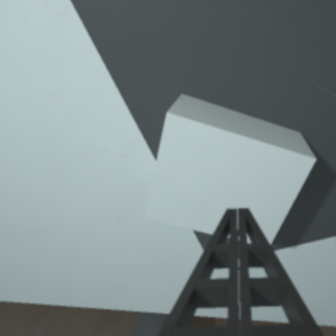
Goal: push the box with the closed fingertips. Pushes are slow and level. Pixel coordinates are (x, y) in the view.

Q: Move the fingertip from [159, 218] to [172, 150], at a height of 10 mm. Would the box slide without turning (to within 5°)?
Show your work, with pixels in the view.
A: In the view, it goes mostly up.
The center of mass is at [226, 172]. Projected to the push's height, it's at [227, 163].
The push's line passes left of the center of mass.
Pushing up, left of the center of mass, turns it clockwise.
Answer: No.
